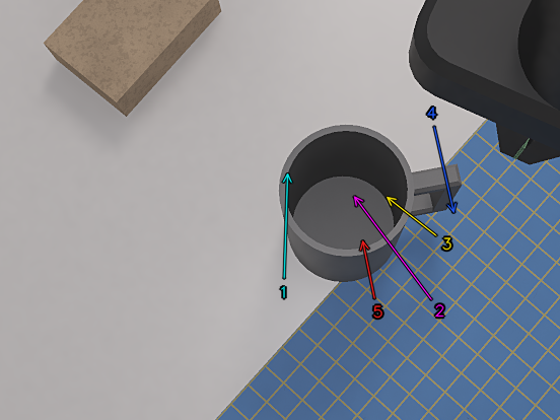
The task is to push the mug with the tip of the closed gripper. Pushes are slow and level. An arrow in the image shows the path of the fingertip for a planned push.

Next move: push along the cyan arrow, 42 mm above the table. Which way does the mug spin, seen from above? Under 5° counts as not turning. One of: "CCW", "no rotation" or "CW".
CW
